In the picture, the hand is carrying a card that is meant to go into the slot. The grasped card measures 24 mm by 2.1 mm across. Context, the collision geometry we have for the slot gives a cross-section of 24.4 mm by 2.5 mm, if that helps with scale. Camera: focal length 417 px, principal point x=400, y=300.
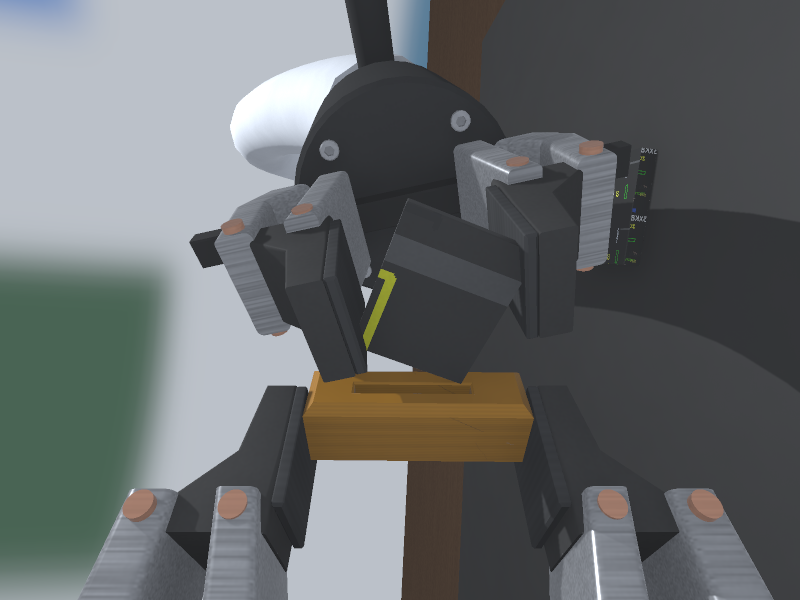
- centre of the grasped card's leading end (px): x=406, y=362
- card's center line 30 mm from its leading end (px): x=469, y=235
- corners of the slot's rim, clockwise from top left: x=354, y=383, x=470, y=383, x=472, y=392, x=353, y=391
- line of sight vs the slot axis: 44.4°
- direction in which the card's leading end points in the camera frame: [-0.34, 0.79, 0.50]
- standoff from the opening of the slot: 5 mm
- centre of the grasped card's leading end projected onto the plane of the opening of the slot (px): x=406, y=379
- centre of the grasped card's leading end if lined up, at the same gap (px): x=413, y=370
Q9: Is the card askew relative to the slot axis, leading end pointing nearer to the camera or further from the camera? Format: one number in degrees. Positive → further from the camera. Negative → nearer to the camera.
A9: -2.1
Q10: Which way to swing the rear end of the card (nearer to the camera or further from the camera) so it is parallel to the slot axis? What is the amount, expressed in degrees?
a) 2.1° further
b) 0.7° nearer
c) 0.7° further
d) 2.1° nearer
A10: d
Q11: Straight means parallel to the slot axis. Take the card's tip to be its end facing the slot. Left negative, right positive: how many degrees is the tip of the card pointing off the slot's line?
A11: -20.0°
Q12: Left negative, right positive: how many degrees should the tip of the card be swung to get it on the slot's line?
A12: 20.0°
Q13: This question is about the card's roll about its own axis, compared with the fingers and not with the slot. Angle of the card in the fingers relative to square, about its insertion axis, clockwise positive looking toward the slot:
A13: +11.6°
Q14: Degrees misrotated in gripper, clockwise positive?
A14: +11.6°
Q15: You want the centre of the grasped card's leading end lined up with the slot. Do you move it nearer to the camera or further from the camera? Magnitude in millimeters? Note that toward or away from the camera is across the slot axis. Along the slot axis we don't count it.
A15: nearer, 2 mm
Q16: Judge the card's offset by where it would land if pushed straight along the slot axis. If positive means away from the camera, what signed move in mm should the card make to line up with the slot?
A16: -2 mm
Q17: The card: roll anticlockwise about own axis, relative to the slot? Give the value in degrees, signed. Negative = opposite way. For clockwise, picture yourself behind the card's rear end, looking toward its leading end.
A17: -5.7
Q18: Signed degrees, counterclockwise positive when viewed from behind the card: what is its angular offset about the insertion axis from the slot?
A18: -5.7
